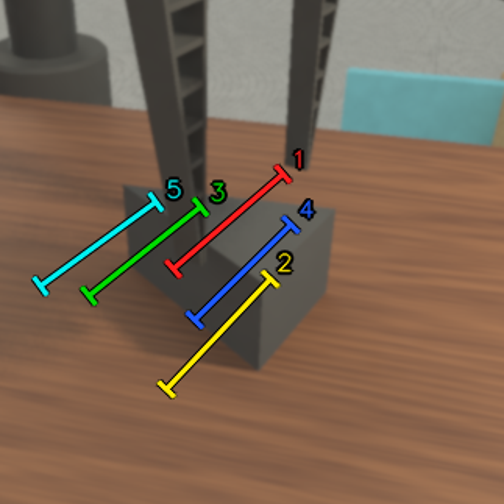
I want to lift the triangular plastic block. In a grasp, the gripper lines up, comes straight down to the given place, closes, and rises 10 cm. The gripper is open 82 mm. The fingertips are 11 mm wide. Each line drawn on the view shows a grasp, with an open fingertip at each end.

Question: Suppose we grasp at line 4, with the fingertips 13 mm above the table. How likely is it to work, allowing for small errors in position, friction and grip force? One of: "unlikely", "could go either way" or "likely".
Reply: likely
